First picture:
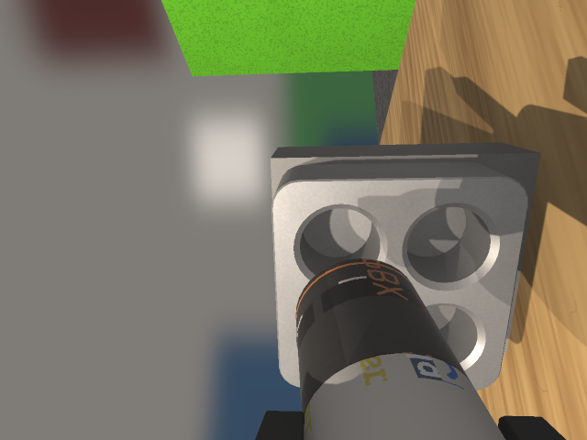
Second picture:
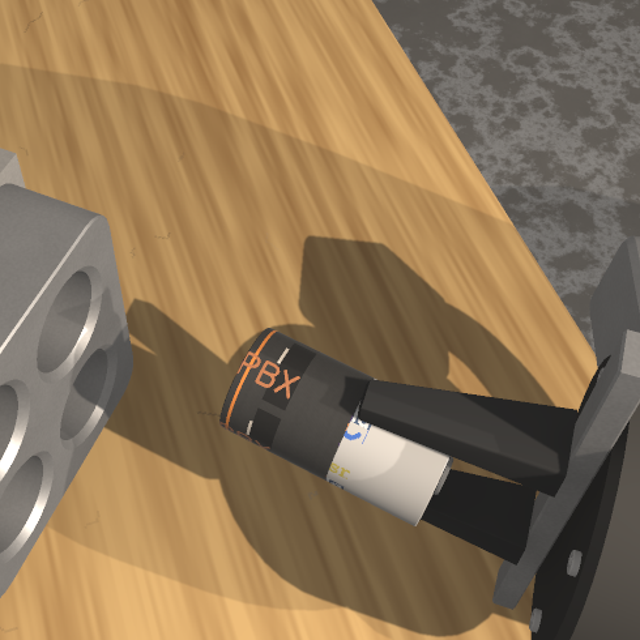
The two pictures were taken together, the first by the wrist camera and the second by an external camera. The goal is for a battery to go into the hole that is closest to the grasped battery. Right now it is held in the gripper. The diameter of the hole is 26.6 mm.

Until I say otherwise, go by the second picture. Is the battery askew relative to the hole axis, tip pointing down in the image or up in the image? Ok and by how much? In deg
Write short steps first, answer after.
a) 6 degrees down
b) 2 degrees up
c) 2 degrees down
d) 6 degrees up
Tip at (244,376)
50 mm back along its center line: (440,474)
If it were straight, that would be at (448,453)
The difference has a component of 22.2 px down in the image
At about 4.49 px/mm, that's 22.2 / 4.49 = 4.9 mm
Its tail end leans asin(4.9 / 50) = 6° that way, so its tip points up in the image
Answer: d
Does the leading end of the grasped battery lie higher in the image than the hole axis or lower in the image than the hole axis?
Higher
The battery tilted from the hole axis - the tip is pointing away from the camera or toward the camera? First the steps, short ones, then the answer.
If it were straight, the battery would be seen about 78° from end-on
It's seen about 80° from end-on
Its tail end leans 80 - 78 = 2° away from the camera, so its tip points toward the camera
Answer: Toward
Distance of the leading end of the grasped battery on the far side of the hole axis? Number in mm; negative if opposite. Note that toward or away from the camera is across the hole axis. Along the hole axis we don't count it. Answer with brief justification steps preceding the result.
The second picture: tip at (244,376), hole at (71,324)
The first picture: tip at (356,311), hole at (340,249)
Let g be the gap along the axis, d the offset away from the second picture's camera, and s the offset downward in the second picture
s ≈ -3.2 mm
In the second picture it looks 42.4 mm out along the axis: 0.92 g + 0.39 d = 42.4
In the first picture it looks 1.4 mm across the axis (right is positive): 0.94 d + 0.34 s = 1.4
Solving: g = 45.0 mm, d = 2.6 mm
Answer: 2.6
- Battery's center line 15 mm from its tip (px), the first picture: (372,362)
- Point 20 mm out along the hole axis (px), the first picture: (344,276)
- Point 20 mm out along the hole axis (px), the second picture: (143,352)
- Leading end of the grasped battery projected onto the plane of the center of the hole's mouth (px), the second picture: (79,314)
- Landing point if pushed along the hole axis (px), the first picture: (342,237)
